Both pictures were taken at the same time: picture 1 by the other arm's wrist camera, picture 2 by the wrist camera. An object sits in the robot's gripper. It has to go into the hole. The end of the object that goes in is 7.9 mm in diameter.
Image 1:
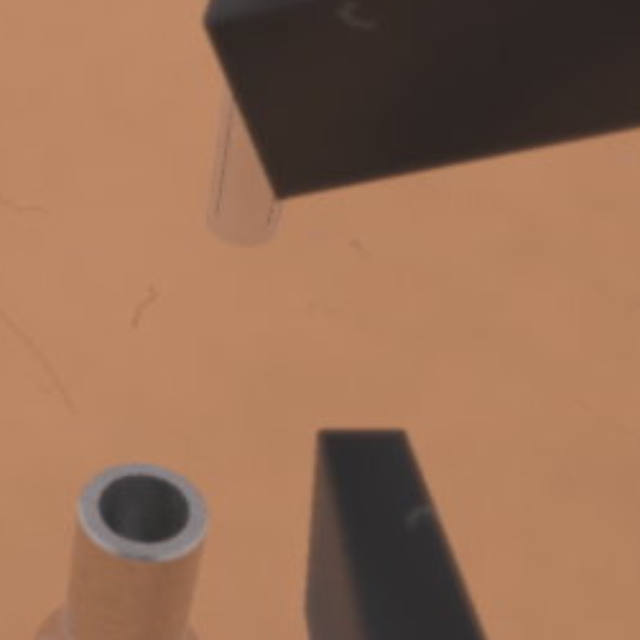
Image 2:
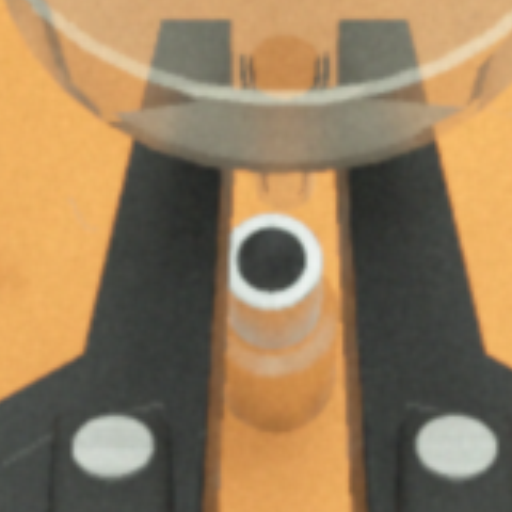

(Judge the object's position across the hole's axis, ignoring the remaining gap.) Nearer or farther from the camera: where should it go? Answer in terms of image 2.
farther
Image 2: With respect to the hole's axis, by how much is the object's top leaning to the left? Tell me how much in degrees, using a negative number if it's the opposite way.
0
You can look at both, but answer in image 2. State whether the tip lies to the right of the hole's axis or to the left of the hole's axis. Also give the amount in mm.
right, 1.7 mm
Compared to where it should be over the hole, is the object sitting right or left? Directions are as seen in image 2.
right
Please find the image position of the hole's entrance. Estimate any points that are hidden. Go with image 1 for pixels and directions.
[144, 508]
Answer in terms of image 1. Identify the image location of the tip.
[241, 223]
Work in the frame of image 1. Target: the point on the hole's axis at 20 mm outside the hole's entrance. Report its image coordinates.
[167, 363]
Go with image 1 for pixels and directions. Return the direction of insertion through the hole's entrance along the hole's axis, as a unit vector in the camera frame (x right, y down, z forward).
[-0.10, 0.73, 0.68]
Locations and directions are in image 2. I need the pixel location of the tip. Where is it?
[284, 183]
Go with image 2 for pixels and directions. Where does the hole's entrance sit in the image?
[271, 259]
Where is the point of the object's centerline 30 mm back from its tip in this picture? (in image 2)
[284, 45]
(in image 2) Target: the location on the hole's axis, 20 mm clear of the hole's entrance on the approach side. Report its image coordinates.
[269, 202]
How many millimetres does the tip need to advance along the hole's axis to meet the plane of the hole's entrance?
36.1 mm
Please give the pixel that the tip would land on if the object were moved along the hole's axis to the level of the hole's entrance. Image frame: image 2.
[285, 290]
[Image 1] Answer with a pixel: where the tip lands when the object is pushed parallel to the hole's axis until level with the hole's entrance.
[188, 504]
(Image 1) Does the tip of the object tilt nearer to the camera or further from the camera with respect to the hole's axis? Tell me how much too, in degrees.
0 deg
